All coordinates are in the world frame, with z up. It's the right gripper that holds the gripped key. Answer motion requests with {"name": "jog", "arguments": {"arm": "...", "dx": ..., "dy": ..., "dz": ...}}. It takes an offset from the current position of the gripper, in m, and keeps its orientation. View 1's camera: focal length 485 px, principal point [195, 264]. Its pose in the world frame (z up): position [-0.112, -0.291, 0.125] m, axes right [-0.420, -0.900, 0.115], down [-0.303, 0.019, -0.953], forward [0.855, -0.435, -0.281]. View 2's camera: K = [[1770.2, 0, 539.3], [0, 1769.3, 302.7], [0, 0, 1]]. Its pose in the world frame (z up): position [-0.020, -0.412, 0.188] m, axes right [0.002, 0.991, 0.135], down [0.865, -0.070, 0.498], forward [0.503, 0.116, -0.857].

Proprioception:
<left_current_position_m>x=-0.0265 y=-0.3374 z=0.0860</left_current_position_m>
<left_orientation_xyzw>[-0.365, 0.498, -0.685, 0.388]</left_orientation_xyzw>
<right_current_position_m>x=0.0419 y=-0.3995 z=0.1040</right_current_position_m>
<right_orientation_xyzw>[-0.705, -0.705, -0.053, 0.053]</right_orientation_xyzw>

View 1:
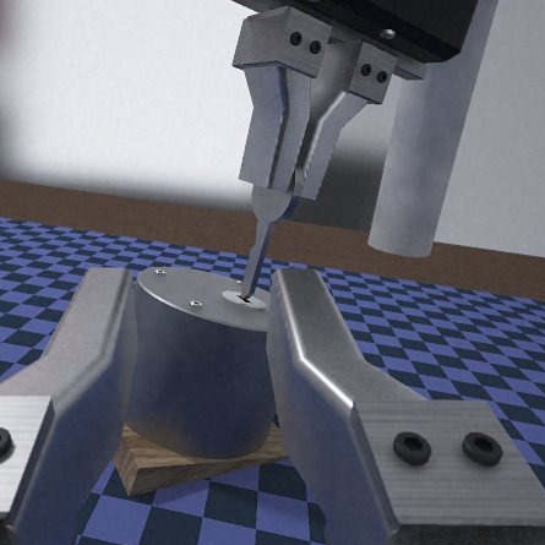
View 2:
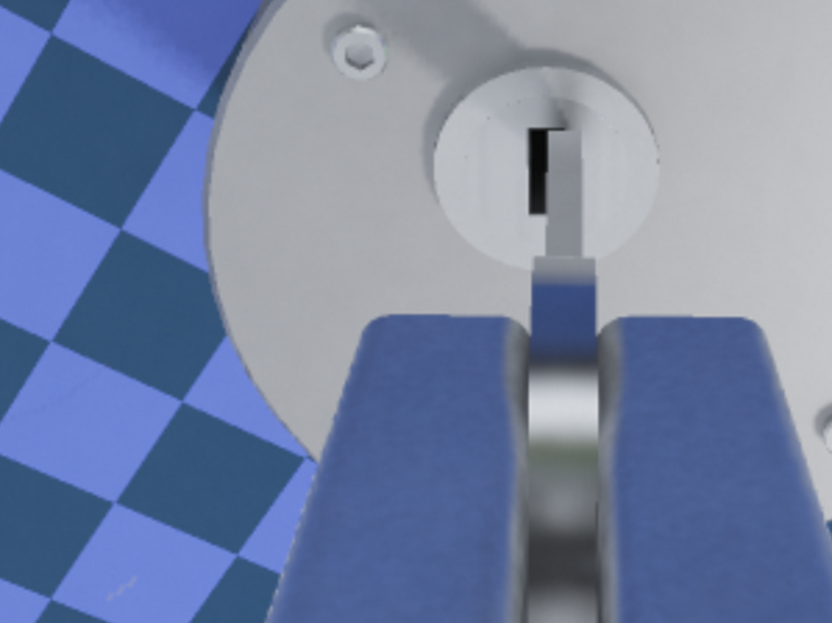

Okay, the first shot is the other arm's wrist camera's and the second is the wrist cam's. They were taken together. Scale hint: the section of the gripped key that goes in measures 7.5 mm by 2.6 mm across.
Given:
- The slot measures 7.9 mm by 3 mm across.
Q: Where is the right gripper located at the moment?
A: x=0.0419 y=-0.3995 z=0.1040
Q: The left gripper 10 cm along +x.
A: {"name": "jog", "arguments": {"arm": "left", "dx": 0.1000, "dy": 0.0000, "dz": 0.0000}}
